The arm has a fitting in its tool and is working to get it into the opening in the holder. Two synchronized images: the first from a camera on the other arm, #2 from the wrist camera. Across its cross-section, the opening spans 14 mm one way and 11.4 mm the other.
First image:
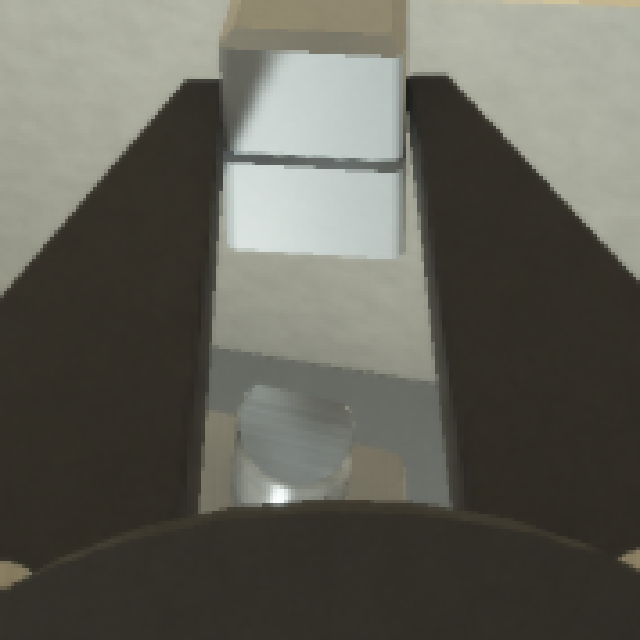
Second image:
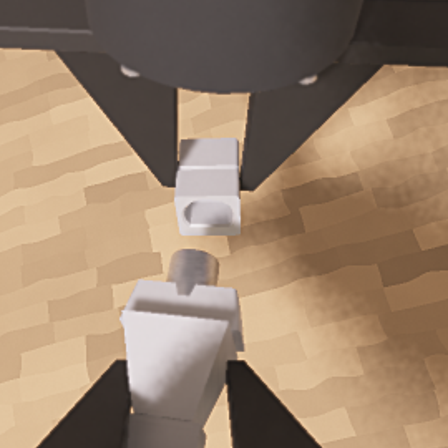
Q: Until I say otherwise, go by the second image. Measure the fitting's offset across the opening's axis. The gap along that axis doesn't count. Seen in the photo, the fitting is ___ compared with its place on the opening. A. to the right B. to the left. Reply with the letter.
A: B

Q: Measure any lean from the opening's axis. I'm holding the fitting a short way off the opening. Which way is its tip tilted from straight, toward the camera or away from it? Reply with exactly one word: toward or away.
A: toward

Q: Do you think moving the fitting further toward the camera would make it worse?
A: Yes

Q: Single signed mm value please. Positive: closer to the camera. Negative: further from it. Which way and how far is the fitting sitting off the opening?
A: 9.0

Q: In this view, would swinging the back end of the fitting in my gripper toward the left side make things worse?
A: Yes

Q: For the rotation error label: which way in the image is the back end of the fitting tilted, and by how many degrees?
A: Left, 6°

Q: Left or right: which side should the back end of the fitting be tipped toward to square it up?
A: Right
